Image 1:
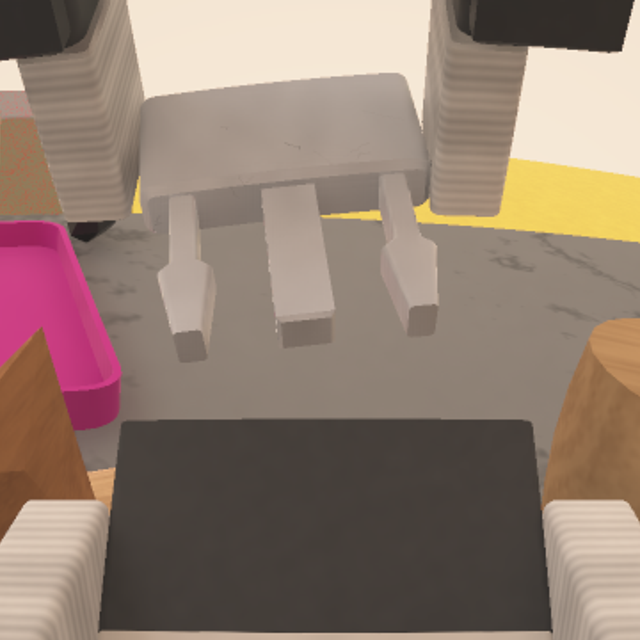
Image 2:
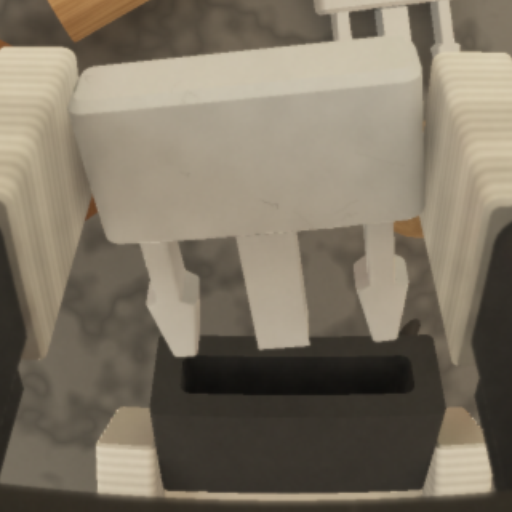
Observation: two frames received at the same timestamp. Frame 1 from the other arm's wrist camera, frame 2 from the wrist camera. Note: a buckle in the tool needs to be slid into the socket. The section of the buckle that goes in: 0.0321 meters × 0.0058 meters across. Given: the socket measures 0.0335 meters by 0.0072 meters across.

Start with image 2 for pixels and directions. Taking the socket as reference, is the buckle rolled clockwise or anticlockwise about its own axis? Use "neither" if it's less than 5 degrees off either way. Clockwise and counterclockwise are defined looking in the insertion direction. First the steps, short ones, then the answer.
Across its leading end, its midline runs from (175, 340) to (395, 322)
Matched to the socket, that would run from (175, 340) to (395, 322)
So it's rolled about 0°
Answer: neither
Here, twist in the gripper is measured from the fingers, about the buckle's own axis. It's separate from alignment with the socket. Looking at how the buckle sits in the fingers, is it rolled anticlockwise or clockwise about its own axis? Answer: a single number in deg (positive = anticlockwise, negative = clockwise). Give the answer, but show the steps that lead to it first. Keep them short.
Across its leading end, its midline runs from (175, 340) to (395, 322)
Square in the fingers, that would run from (175, 340) to (395, 322)
So it's rolled about 0°
Answer: 0
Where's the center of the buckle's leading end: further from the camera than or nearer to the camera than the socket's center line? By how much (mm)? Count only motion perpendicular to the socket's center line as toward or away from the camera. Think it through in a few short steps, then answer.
Image 2: leading end at (284, 333), socket at (297, 375)
Image 1: leading end at (306, 333), socket at (326, 455)
Let g be the gap along the axis, d the offset away from image 2's camera, and s the offset to the right in image 2
s ≈ -2.1 mm
In image 2 it looks 5.5 mm out along the axis: 0.61 g + 0.79 d + 0.01 s = 5.5
In image 1 it looks 13.4 mm out along the axis: 0.88 g - 0.47 d + 0.03 s = 13.4
Solving: g = 13.5 mm, d = -3.4 mm
Answer: 3.4 mm nearer
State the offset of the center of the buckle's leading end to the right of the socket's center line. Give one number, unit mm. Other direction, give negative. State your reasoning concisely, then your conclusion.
Leading end at (284, 333), socket at (297, 375)
Gap along the axis ≈ 13.5 mm
Pushed straight in, it lands at (282, 393)
Its miss has a component of 14.7 px to the left
Scale that way ≈ 7.03 px/mm
Offset = 14.7 / 7.03 = 2.1 mm
Answer: -2.1
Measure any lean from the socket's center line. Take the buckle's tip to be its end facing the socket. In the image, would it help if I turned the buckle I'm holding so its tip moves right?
No
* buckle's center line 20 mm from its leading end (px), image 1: (288, 204)
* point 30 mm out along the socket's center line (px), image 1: (328, 240)
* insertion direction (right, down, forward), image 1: [0.00, 0.91, -0.42]
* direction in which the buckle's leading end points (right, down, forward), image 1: [0.13, 0.90, -0.42]
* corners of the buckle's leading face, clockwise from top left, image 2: (176, 324), (393, 306), (398, 339), (173, 357)
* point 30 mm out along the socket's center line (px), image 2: (305, 222)
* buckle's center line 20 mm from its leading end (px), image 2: (265, 219)
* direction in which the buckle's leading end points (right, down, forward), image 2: [0.12, 0.87, 0.48]
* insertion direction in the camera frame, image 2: [-0.01, 0.87, 0.50]
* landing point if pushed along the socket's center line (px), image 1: (304, 439)
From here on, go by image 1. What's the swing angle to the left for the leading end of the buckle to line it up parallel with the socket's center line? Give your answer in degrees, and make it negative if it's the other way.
8
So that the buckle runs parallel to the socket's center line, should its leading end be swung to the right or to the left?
left
